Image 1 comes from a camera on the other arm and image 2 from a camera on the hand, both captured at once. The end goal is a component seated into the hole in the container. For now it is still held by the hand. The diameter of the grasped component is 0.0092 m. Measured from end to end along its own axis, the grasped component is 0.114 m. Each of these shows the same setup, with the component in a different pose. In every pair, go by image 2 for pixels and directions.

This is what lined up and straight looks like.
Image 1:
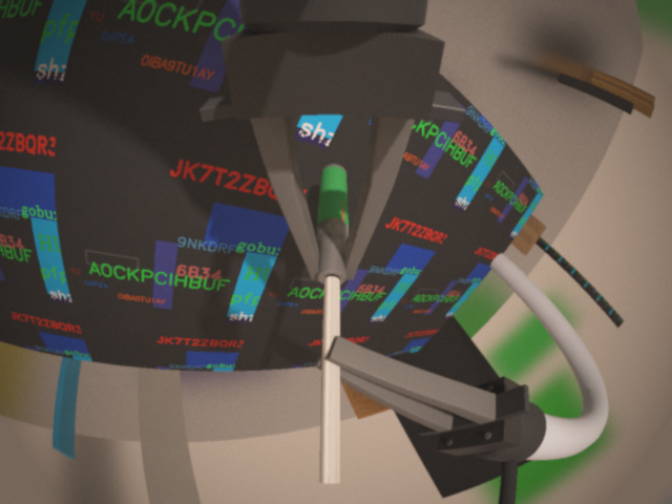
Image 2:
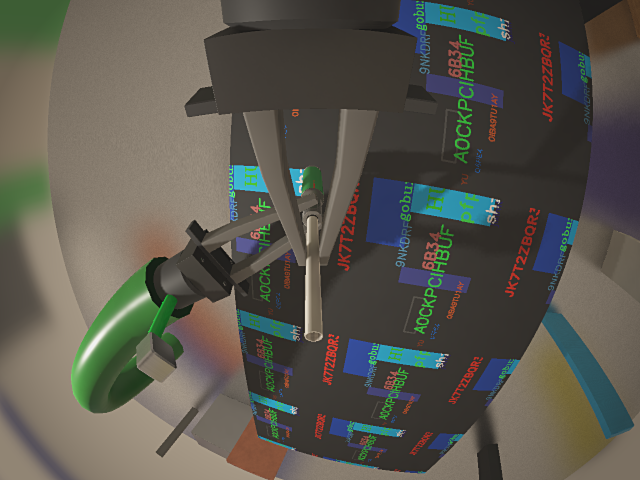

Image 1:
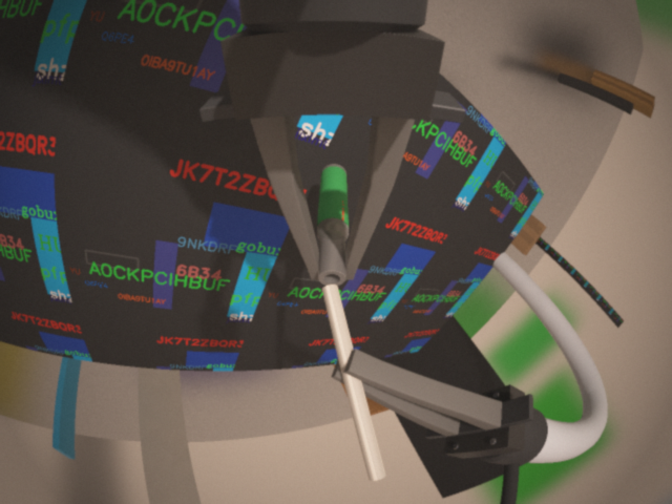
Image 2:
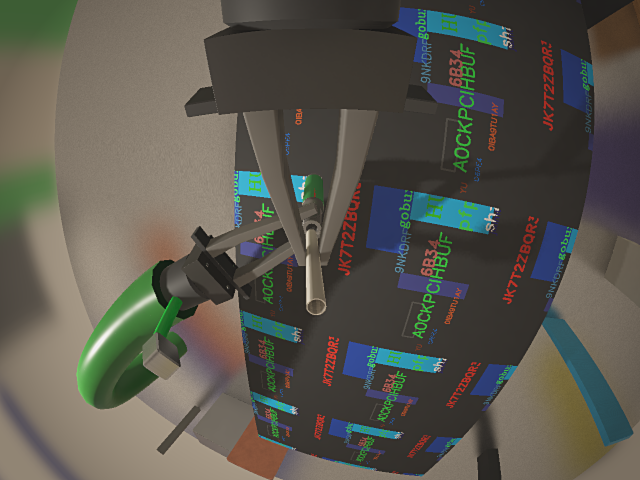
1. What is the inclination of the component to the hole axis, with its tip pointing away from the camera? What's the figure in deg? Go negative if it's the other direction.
+16.4
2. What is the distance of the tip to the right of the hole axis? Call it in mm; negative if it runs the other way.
-0.1
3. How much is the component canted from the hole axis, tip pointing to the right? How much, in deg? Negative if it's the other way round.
-1.9

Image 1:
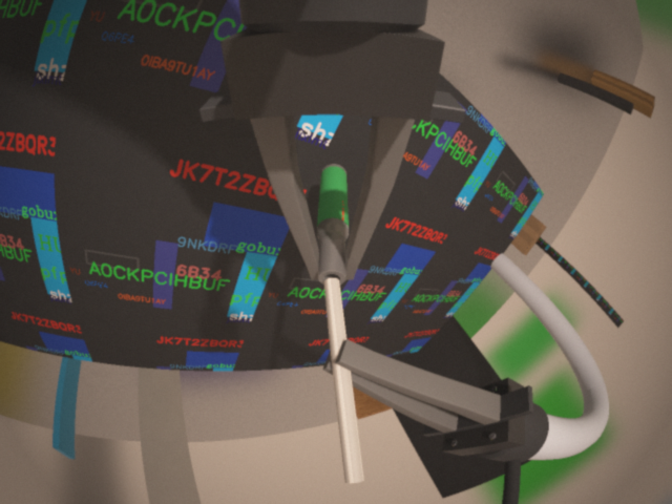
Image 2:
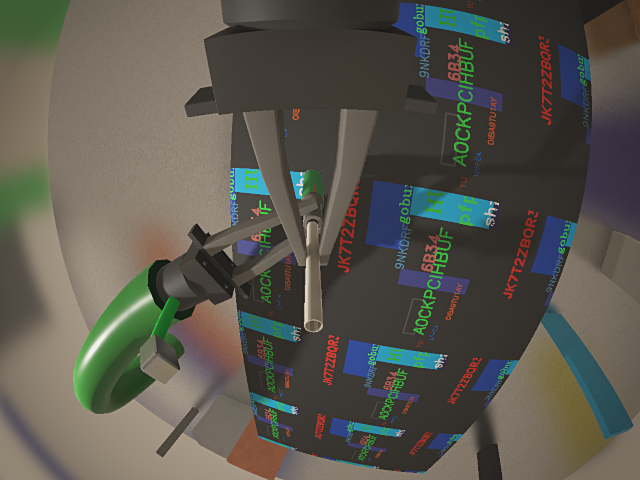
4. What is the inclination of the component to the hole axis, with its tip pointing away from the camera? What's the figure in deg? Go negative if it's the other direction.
+6.9
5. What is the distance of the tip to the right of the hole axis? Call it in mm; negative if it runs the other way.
-0.4
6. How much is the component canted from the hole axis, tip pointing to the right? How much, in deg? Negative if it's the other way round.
0.0

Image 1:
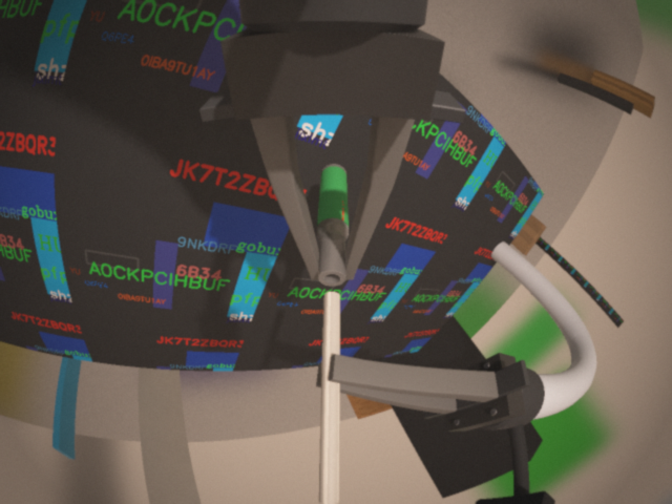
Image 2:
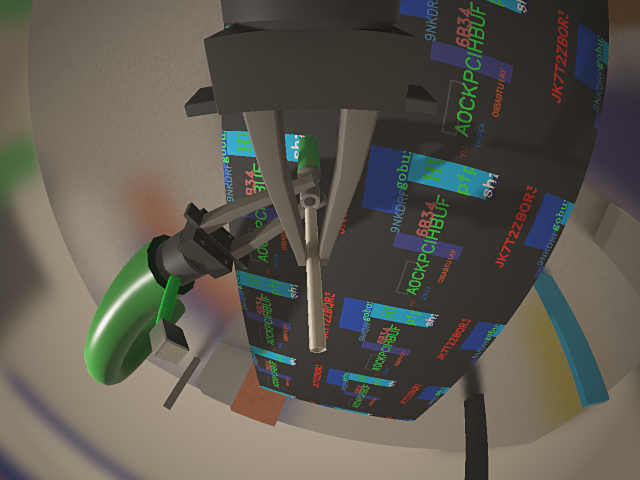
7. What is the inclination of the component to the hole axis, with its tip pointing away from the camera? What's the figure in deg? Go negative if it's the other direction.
0.0
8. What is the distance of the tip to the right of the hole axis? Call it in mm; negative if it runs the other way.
0.0
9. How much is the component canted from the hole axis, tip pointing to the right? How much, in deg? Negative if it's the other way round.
-0.4
